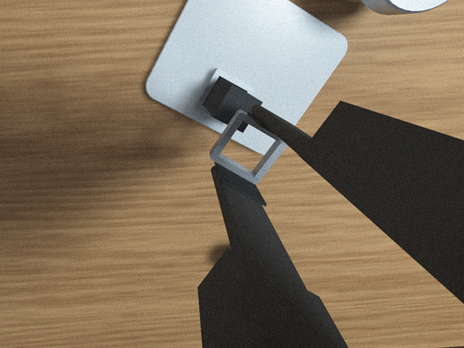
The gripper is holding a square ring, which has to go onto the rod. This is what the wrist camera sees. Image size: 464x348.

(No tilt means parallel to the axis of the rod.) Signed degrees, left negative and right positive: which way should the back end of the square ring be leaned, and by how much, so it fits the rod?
+8.3°

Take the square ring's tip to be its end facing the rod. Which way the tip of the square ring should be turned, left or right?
It should be turned to the left.

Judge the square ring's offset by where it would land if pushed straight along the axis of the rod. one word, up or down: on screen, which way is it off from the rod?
down

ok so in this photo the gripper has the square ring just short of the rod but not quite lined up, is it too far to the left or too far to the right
too far to the right
